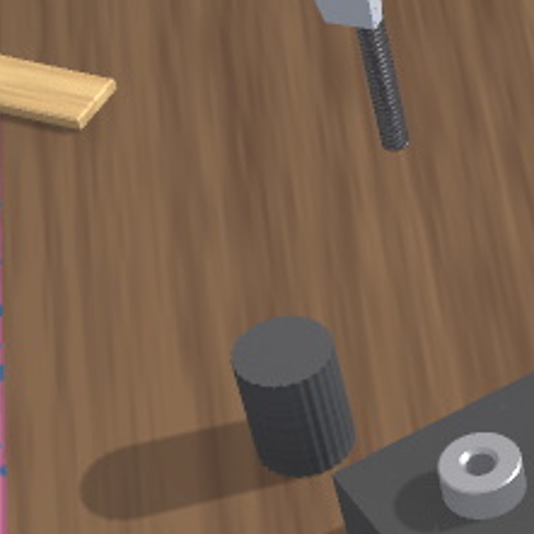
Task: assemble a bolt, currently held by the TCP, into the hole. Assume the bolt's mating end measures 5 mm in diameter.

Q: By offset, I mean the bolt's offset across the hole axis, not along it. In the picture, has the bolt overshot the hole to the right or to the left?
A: It has overshot to the left.
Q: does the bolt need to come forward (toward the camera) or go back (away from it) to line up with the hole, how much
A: back, 3.3 mm
